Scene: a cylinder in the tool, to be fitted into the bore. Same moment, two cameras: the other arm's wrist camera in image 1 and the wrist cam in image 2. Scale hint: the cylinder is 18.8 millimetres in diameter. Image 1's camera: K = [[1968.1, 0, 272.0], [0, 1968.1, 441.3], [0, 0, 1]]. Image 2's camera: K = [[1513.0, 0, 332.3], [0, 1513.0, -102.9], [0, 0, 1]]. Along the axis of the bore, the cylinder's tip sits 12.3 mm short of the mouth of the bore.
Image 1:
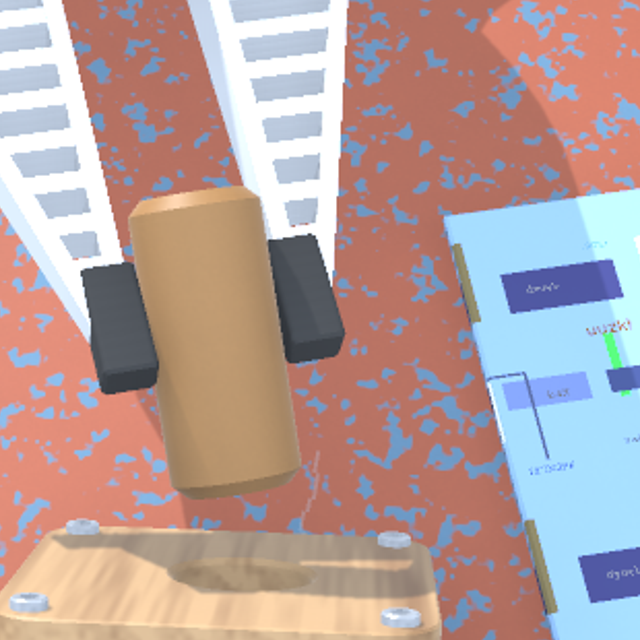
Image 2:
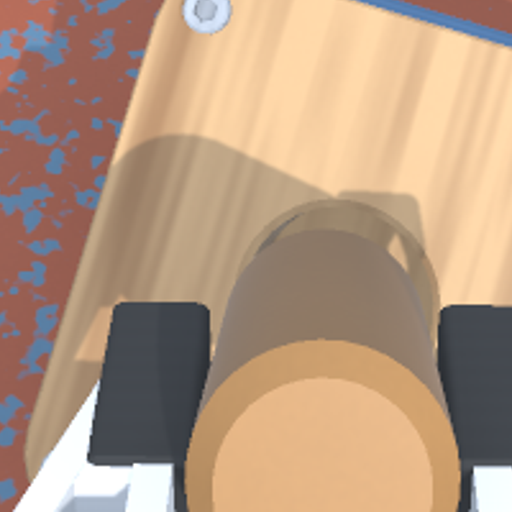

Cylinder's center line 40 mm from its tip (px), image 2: (322, 478)
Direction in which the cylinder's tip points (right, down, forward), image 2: [0.00, 0.02, 1.00]
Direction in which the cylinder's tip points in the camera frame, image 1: [0.15, 0.98, 0.09]
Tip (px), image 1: (238, 489)

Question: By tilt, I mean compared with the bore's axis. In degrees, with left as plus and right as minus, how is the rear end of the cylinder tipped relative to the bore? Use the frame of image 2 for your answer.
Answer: -9°

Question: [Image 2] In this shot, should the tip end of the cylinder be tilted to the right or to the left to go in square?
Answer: It should be tilted to the right.
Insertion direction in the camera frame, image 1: [-0.03, 0.99, 0.15]

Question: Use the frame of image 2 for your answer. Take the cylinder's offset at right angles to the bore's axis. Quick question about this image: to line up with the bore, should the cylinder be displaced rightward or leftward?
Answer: It should be displaced leftward.

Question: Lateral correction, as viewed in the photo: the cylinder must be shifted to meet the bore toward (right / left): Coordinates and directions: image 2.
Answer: Left

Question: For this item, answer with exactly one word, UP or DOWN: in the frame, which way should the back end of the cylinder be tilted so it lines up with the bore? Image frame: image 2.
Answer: UP

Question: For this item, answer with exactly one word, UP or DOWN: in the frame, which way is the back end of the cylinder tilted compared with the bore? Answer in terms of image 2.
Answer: DOWN
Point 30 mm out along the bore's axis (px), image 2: (277, 356)
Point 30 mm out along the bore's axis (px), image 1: (248, 364)
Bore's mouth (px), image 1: (242, 573)
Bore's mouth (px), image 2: (335, 306)
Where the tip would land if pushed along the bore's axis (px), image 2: (344, 306)
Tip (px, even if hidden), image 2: (324, 324)
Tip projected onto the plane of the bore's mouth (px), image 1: (236, 573)

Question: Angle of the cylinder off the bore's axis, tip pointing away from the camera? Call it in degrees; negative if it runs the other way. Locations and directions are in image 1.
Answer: -4

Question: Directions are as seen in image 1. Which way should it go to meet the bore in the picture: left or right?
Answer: Right

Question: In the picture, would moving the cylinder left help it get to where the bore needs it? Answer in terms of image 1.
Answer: No
